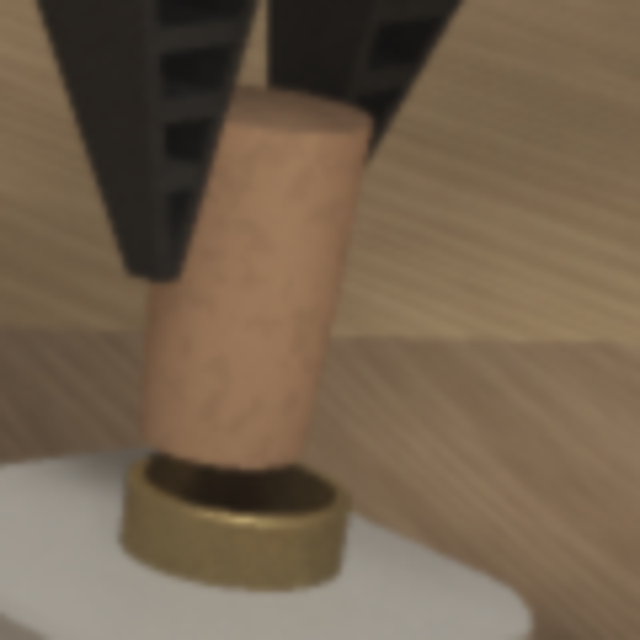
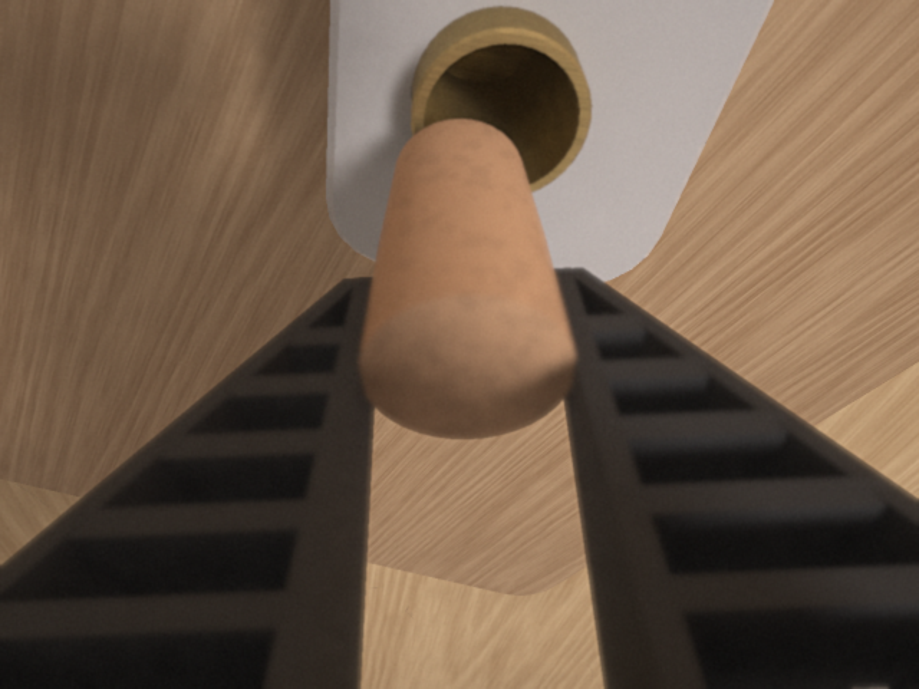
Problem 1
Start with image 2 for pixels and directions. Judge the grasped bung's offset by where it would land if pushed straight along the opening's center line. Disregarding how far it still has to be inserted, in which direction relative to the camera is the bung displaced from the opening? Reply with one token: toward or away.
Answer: away

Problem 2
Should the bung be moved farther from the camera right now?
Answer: No

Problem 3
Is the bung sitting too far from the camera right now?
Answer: Yes

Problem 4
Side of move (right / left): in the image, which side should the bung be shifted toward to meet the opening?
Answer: Right
